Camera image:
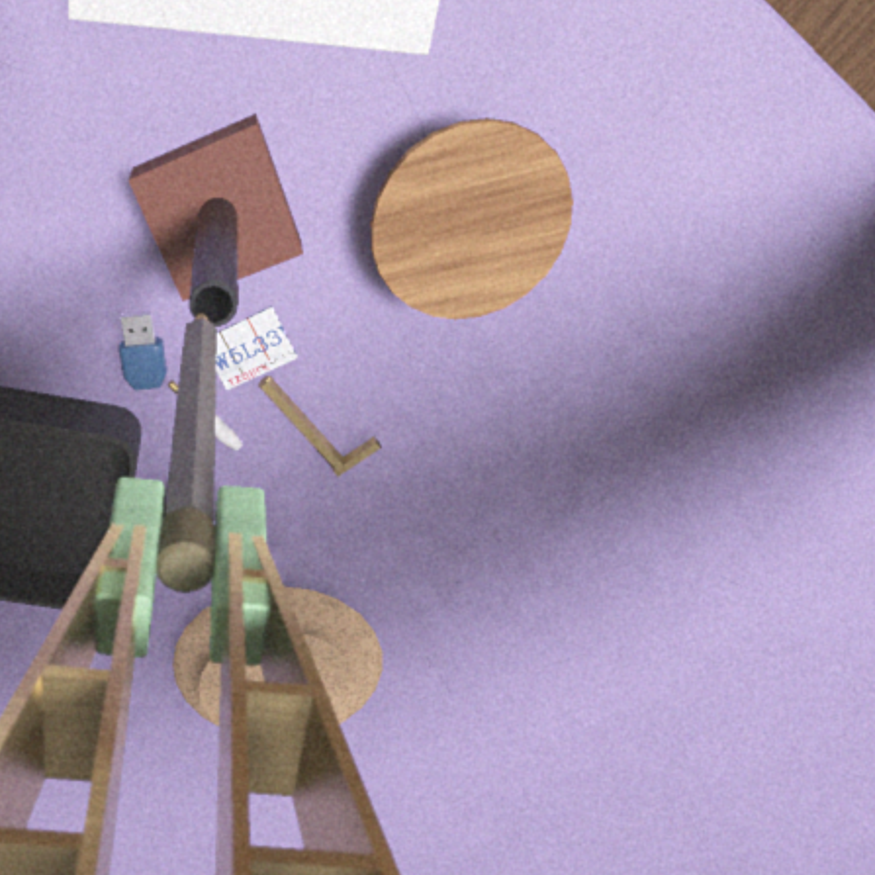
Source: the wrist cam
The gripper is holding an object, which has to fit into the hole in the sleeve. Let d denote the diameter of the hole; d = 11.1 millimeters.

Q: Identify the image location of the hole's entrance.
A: (213, 304)

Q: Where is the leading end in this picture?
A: (201, 314)

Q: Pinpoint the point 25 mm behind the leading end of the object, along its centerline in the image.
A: (199, 343)

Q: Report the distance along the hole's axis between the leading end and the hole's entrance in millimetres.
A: 0 mm

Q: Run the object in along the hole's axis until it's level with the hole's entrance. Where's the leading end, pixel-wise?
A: (201, 314)

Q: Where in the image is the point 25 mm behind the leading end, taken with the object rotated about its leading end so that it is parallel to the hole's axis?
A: (198, 351)

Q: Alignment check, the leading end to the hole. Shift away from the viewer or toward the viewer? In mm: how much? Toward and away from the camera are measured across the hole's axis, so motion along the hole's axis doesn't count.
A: 3 mm toward

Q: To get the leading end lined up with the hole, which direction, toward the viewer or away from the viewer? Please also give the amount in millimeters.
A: 3 mm toward

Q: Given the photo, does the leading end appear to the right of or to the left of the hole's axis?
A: left

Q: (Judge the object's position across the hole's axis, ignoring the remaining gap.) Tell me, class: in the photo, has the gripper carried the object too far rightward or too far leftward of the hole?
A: It has carried it too far leftward.

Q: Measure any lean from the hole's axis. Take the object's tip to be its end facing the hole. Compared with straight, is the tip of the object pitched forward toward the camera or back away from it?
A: The tip is pitched back away from the camera.

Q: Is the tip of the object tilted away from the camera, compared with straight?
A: Yes
